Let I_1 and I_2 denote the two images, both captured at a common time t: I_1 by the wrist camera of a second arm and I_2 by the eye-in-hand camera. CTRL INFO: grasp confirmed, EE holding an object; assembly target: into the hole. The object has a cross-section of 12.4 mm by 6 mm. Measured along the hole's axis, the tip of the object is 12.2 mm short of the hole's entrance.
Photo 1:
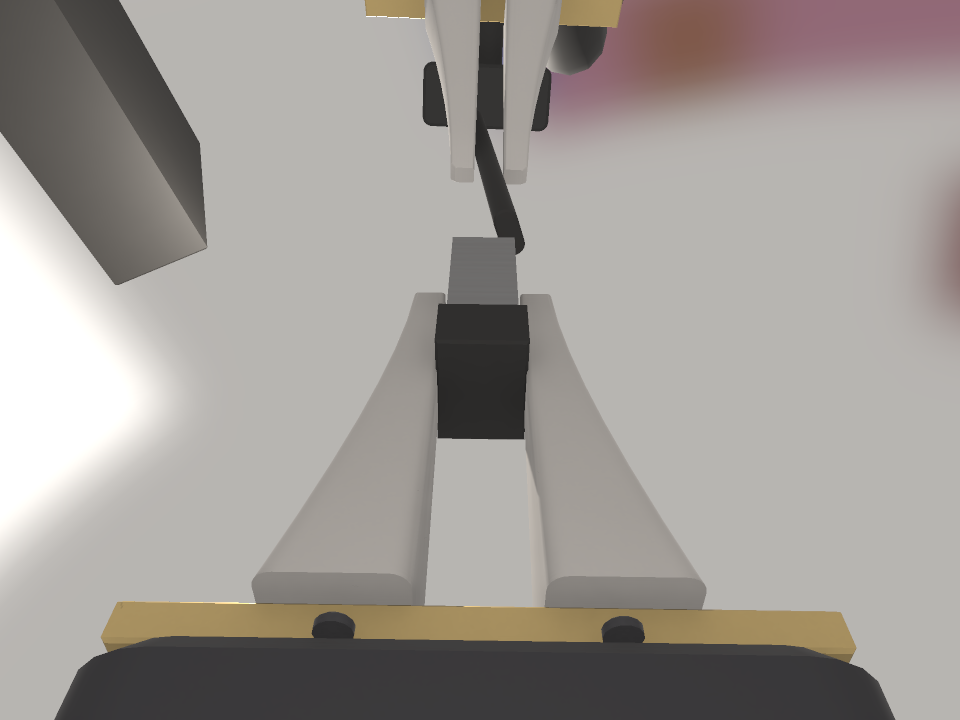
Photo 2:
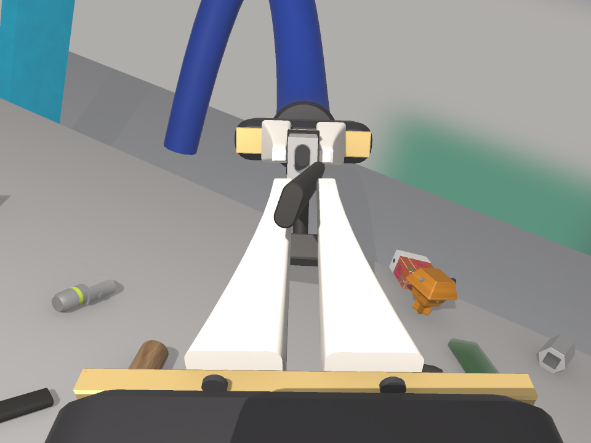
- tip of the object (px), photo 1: (509, 233)
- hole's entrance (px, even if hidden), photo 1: (483, 276)
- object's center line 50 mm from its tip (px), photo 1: (488, 166)
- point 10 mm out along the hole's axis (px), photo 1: (483, 256)
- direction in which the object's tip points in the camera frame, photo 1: [0.09, 0.54, -0.84]
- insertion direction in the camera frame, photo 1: [-0.01, 0.58, -0.82]
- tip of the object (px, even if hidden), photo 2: (315, 174)
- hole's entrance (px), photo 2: (302, 159)
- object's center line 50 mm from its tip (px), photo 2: (304, 187)
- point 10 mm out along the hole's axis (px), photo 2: (302, 162)
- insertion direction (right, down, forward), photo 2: [0.02, -0.24, 0.97]
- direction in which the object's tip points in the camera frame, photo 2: [0.12, -0.18, 0.98]
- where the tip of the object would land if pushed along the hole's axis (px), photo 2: (315, 171)
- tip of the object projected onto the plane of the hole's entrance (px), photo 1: (510, 257)
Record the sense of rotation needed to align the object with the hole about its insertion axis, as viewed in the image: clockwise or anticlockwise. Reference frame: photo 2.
anticlockwise
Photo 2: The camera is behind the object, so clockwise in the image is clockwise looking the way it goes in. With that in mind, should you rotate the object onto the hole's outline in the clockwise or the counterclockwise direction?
Rotate it in the counterclockwise direction.
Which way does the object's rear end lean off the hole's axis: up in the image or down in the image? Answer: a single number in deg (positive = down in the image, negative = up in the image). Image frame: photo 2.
-3
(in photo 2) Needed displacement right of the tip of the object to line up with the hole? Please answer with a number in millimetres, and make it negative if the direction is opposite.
-6
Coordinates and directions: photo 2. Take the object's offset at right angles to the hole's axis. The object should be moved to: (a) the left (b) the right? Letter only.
a
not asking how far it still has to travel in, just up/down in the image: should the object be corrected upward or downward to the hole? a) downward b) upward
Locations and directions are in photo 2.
b
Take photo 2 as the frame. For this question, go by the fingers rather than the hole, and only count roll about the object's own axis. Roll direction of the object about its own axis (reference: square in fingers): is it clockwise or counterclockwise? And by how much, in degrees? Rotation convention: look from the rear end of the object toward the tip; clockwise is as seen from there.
clockwise, 20°
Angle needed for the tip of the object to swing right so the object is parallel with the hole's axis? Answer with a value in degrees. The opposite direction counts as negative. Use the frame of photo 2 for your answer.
-6
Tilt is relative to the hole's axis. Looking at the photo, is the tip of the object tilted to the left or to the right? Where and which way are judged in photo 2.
To the right.
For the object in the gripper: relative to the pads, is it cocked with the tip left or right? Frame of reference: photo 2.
right
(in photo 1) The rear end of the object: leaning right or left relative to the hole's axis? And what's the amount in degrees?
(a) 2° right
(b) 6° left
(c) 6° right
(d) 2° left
b
